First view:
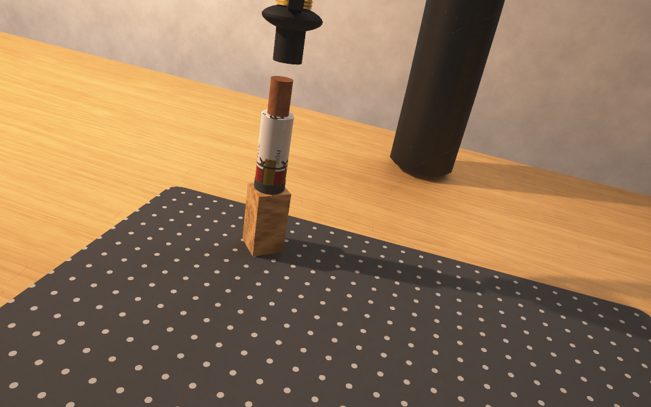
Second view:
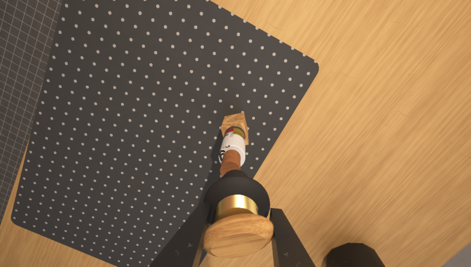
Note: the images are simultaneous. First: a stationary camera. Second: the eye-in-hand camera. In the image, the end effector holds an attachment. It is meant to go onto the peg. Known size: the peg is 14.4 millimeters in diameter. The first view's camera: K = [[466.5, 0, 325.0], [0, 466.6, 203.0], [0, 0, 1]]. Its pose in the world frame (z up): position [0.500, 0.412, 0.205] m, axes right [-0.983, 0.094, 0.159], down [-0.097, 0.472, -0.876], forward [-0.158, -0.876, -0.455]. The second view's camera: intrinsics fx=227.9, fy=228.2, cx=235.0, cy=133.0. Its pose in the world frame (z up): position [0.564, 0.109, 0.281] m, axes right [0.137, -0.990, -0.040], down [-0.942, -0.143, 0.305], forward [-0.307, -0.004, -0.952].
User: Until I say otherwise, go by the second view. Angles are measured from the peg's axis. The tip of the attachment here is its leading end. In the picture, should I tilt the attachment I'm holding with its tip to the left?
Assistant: No

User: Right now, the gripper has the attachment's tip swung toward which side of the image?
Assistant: Left

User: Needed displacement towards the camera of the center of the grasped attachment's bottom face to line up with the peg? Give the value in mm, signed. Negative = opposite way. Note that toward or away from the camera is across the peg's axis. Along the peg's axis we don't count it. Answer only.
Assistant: +2.4

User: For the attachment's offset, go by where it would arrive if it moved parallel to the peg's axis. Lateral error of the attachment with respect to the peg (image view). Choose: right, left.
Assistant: Right

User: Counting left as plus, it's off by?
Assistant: -4.5 mm
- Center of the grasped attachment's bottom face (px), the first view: [287, 61]
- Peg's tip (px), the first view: [282, 78]
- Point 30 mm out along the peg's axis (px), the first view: [287, 30]
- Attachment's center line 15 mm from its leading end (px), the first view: [290, 37]
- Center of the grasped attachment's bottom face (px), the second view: [235, 181]
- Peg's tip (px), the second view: [230, 170]
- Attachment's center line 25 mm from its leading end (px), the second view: [236, 204]
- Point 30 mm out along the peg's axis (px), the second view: [226, 194]
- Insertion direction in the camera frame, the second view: [0.04, -0.30, 0.95]
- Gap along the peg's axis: 10.3 mm
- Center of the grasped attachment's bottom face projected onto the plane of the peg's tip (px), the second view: [235, 174]
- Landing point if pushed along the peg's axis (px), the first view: [285, 77]
